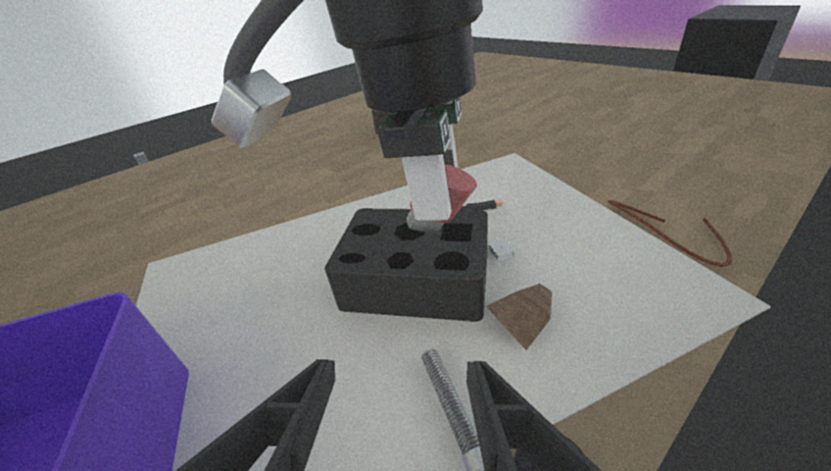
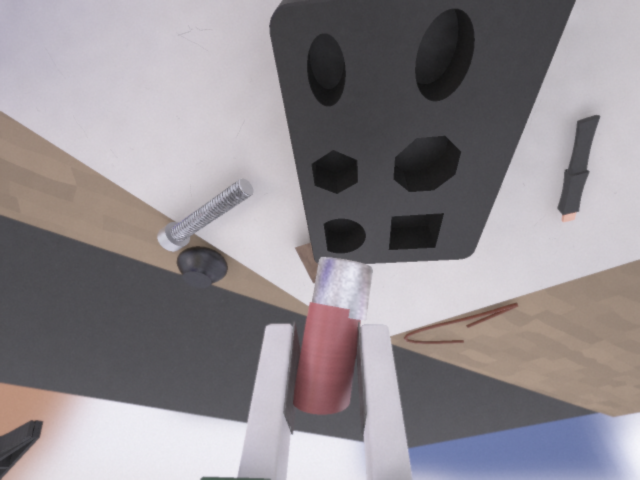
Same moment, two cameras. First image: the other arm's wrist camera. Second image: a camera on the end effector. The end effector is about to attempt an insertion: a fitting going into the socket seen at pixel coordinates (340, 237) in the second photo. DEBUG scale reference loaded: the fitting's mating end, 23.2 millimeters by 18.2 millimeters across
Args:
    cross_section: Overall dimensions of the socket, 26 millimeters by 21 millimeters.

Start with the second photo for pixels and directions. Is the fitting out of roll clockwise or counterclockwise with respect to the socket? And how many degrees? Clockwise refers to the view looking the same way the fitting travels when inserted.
Counterclockwise, 13°

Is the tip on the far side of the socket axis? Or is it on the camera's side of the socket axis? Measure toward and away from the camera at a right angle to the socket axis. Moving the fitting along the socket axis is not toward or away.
Camera's side

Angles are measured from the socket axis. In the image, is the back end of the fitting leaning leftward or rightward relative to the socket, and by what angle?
Leftward, 11°

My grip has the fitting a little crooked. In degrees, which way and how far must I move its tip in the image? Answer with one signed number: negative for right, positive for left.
11°

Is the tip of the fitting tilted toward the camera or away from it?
toward

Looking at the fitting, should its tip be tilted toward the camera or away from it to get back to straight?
away
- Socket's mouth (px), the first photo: (451, 262)
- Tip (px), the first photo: (422, 224)
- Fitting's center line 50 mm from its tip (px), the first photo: (453, 177)
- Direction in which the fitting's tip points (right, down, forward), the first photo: [-0.37, 0.53, 0.77]
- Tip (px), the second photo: (343, 263)
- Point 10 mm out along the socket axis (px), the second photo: (341, 251)
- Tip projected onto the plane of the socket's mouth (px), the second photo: (341, 209)
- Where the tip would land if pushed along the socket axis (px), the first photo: (426, 260)

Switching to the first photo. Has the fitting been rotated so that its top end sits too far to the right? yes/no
yes

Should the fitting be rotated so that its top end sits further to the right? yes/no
no
